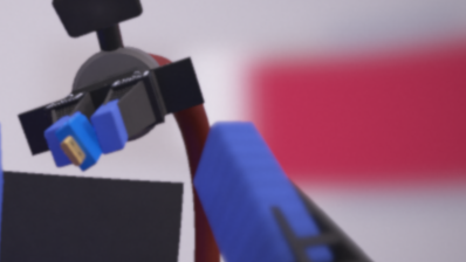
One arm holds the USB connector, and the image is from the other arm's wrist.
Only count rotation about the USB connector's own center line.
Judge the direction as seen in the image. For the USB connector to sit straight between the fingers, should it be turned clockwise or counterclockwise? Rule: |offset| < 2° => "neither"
clockwise
